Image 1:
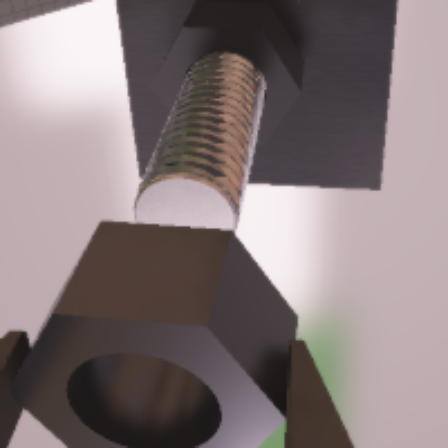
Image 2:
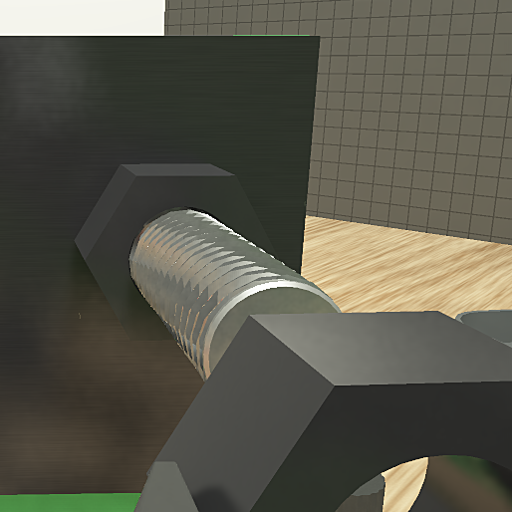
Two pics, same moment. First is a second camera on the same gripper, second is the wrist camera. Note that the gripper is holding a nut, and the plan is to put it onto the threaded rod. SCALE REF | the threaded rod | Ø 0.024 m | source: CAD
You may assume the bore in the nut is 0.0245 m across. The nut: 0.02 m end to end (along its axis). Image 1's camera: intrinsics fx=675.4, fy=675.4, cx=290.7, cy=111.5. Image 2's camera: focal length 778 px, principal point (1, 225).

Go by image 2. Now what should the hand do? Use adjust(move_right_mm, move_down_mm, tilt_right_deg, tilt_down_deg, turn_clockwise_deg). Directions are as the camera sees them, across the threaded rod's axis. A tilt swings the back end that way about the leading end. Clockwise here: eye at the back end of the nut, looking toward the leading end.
adjust(4.3, -3.2, -2, 0, 0)

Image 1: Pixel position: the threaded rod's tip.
(185, 218)

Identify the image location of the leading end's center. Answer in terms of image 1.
(176, 305)

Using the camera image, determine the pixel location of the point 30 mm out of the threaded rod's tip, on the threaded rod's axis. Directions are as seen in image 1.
(151, 326)

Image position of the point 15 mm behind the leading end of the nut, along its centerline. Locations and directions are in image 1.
(153, 376)

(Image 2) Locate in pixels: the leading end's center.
(329, 466)

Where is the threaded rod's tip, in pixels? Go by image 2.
(279, 354)

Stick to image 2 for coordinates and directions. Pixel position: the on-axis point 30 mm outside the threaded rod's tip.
(376, 450)

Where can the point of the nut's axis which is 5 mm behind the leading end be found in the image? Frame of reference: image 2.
(350, 488)

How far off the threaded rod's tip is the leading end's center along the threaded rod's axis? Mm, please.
27.7 mm

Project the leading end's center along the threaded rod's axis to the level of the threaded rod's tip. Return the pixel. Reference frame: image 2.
(250, 374)

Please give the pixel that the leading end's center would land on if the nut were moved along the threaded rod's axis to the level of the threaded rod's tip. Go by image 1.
(203, 207)

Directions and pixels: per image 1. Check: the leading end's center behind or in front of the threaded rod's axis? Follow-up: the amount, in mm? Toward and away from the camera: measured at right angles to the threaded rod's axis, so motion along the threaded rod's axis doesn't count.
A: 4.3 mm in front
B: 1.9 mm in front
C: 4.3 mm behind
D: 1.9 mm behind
A
